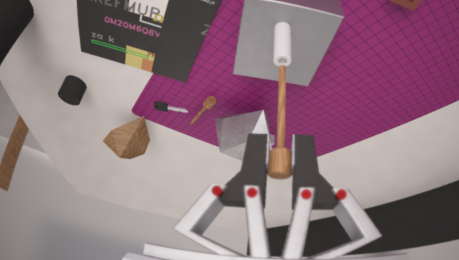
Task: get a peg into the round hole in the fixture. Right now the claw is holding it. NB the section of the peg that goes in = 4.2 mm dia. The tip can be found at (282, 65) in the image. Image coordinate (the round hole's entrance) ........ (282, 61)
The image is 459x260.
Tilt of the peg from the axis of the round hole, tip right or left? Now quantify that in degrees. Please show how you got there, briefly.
Tip at (282, 65)
50 mm back along its center line: (280, 140)
If it were straight, that would be at (281, 140)
The difference has a component of 0.2 px left
At about 2.01 px/mm, that's 0.2 / 2.01 = 0.1 mm
Its tail end leans asin(0.1 / 50) = 0° that way
Final answer: 0 degrees
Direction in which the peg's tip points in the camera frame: [0.07, -0.87, 0.49]
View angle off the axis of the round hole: 46 degrees
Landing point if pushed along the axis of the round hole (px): (282, 61)
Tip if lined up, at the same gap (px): (282, 65)
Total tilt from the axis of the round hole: 0 degrees
